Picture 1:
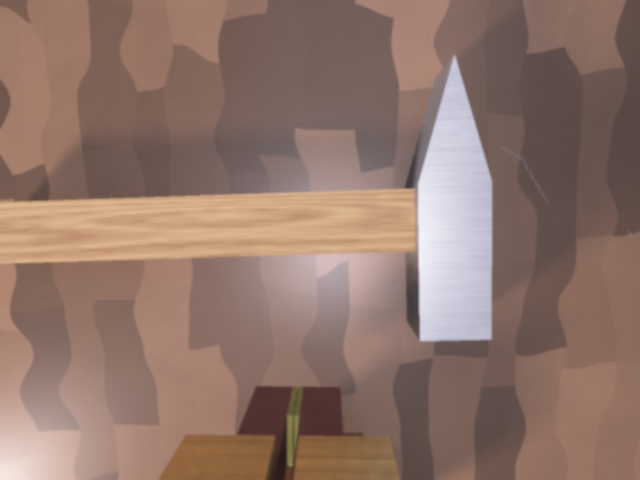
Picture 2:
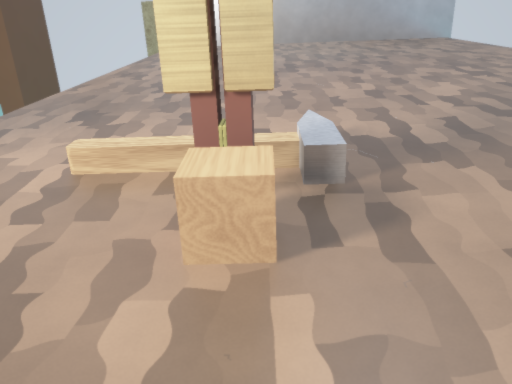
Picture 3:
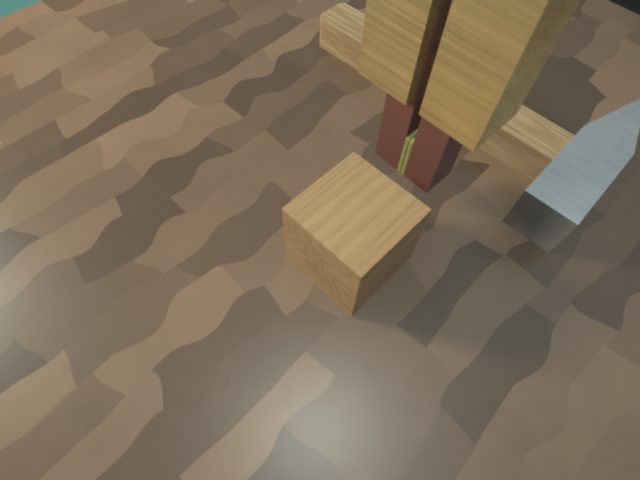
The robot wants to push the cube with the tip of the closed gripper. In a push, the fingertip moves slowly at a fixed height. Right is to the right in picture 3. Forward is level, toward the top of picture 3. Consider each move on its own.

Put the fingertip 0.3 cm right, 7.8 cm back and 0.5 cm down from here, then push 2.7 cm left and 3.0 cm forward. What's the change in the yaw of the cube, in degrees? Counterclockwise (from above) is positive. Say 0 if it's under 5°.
-7

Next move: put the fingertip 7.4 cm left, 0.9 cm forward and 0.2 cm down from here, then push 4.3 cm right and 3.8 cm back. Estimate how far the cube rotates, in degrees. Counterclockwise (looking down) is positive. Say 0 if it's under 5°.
0

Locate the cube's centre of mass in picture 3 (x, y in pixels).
(352, 235)

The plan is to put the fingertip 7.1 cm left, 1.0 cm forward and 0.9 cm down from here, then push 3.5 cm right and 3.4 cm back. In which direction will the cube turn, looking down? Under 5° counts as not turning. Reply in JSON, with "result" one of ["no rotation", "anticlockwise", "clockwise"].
{"result": "no rotation"}

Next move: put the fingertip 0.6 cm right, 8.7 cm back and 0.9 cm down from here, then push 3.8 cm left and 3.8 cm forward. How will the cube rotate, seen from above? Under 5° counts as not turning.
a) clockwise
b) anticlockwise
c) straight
a

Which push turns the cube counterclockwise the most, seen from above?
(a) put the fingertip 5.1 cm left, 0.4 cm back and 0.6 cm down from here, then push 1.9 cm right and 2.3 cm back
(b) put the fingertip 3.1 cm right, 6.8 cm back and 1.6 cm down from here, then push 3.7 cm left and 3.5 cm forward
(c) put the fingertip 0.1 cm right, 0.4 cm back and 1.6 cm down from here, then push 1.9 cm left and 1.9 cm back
(b)

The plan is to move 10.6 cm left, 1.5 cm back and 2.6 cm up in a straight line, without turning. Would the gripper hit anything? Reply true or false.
true

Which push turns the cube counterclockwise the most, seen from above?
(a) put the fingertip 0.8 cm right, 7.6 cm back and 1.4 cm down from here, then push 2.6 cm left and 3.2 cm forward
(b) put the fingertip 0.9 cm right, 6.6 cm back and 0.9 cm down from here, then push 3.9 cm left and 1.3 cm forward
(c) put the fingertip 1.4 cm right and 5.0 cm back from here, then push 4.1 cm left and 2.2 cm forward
(c)

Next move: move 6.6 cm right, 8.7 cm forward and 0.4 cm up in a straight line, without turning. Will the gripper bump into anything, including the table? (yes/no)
no

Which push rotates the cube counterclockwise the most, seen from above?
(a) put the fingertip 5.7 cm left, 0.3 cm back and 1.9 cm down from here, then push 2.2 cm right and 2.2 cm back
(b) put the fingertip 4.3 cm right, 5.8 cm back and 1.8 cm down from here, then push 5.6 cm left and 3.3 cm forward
(b)
